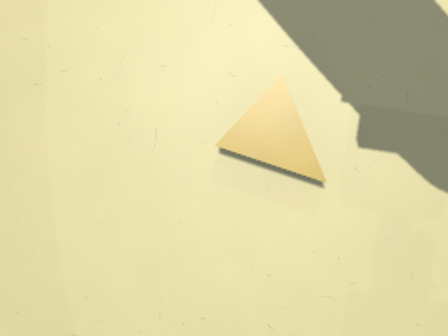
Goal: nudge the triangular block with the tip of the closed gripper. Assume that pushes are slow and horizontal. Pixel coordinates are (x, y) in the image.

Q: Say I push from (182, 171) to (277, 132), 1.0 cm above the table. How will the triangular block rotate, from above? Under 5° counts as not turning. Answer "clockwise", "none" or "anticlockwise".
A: clockwise
